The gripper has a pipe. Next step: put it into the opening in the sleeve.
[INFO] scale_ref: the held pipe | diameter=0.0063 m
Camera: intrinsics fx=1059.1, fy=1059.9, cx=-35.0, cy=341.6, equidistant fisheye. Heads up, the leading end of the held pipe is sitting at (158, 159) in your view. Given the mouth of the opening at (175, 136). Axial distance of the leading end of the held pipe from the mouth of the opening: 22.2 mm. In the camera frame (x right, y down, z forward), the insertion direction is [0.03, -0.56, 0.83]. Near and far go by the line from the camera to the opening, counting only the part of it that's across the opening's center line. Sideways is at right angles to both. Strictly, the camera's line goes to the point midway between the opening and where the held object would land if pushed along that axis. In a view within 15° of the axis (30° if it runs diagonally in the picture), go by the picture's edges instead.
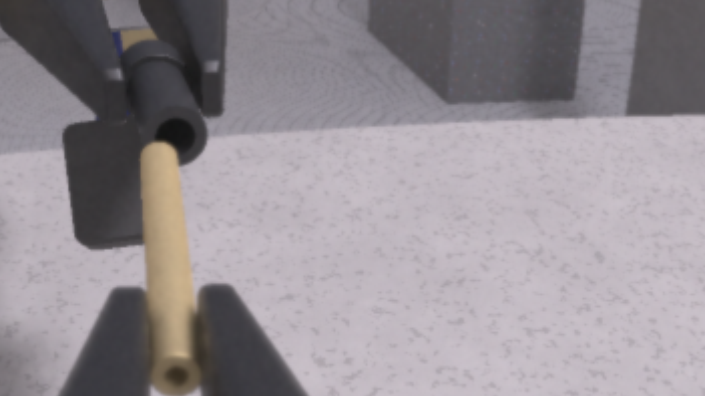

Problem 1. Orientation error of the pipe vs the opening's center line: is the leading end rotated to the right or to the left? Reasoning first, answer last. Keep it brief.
Leading end at (158, 159)
50 mm back along its center line: (171, 315)
If it were straight, that would be at (209, 320)
The difference has a component of 34.3 px to the left
At about 7.82 px/mm, that's 34.3 / 7.82 = 4.4 mm
Its rear end leans asin(4.4 / 50) = 5° that way, so its leading end points to the right
Answer: Right
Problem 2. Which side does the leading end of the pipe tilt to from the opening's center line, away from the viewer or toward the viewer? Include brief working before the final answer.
Leading end at (158, 159)
50 mm back along its center line: (171, 315)
If it were straight, that would be at (209, 320)
The difference has a component of 15.6 px toward the viewer
At about 6.55 px/mm, that's 15.6 / 6.55 = 2.4 mm
Its rear end leans asin(2.4 / 50) = 3° that way, so its leading end points away from the viewer
Answer: Away
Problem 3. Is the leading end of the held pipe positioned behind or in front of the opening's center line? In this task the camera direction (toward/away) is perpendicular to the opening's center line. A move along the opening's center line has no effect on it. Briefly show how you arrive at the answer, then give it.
Leading end at (158, 159), opening at (175, 136)
Gap along the axis ≈ 22.2 mm
Pushed straight in, it lands at (142, 111)
Its miss has a component of 35.0 px toward the viewer
Scale that way ≈ 4.88 px/mm
Offset = 35.0 / 4.88 = 7.2 mm
Answer: In front
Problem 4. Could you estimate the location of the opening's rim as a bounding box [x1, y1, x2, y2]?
[154, 117, 195, 155]
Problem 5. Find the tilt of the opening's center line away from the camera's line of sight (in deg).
24 deg
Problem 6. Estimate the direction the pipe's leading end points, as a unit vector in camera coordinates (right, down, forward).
[0.13, -0.54, 0.83]
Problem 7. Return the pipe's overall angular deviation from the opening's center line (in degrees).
6 deg
